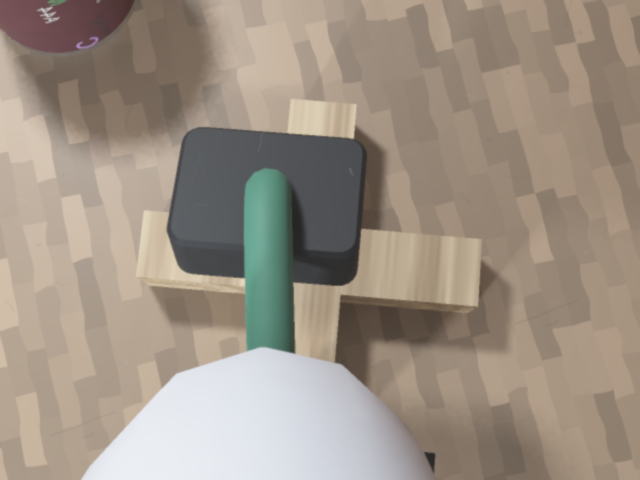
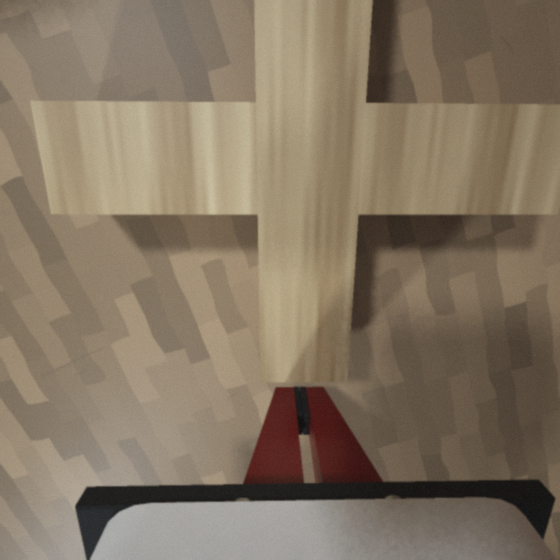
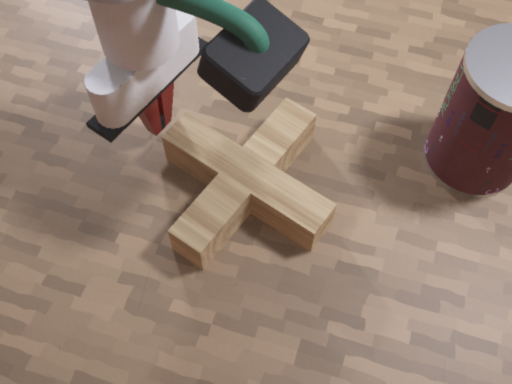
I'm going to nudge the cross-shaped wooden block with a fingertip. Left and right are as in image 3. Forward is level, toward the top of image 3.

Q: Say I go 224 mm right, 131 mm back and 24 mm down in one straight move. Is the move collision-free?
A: No.
